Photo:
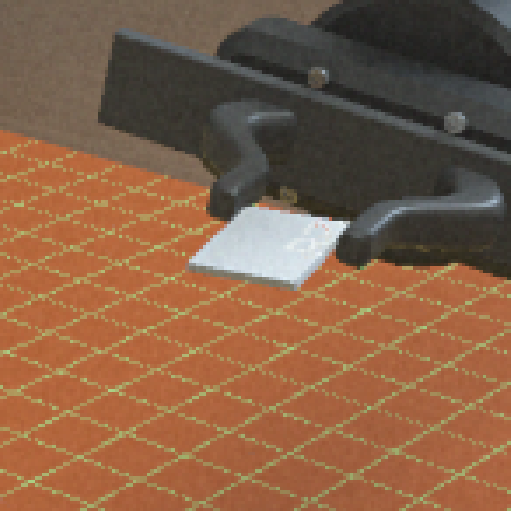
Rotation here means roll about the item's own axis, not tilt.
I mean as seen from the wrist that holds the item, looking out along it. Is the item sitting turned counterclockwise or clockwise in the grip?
clockwise
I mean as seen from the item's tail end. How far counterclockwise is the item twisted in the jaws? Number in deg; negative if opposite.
-10
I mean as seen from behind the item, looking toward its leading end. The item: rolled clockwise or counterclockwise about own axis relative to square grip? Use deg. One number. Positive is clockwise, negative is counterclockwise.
10
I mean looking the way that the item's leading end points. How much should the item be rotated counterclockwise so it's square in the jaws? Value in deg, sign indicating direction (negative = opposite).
10
